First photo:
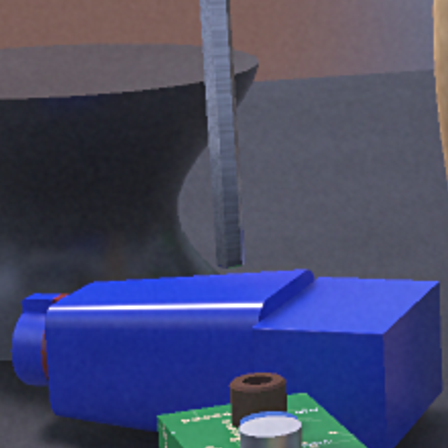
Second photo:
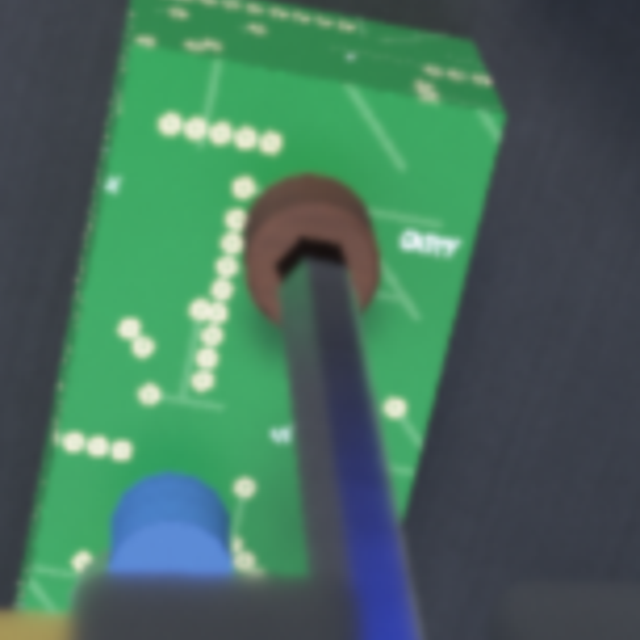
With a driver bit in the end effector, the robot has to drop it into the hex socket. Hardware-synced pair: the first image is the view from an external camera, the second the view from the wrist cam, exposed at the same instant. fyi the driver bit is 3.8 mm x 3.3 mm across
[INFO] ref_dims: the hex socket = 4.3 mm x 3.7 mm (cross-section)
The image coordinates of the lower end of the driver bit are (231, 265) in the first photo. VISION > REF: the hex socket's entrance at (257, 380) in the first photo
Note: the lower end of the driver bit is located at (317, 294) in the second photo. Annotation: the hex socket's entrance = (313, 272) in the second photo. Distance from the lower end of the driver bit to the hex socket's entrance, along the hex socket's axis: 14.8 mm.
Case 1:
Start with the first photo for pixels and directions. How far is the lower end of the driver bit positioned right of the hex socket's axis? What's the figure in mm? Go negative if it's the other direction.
-3
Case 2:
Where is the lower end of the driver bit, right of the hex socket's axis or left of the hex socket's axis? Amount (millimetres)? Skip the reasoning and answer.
left, 3 mm
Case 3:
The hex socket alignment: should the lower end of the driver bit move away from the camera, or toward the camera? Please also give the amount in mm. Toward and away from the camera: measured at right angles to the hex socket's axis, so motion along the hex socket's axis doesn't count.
toward, 4 mm
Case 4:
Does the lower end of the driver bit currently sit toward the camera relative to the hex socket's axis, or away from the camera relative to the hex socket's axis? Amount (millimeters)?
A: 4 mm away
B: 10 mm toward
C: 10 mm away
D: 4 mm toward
A
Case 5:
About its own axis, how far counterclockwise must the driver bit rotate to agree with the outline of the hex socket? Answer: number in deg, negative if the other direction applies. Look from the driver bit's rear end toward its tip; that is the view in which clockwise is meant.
0
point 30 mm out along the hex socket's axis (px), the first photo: (245, 154)
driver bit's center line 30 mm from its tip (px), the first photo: (217, 35)
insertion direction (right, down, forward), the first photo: [0.01, 0.98, 0.22]
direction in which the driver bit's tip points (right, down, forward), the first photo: [0.02, 0.98, 0.22]
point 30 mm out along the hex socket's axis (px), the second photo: (354, 519)
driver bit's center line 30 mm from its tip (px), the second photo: (362, 590)
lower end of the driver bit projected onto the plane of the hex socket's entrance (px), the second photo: (301, 194)
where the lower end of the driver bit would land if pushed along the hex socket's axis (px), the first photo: (237, 373)
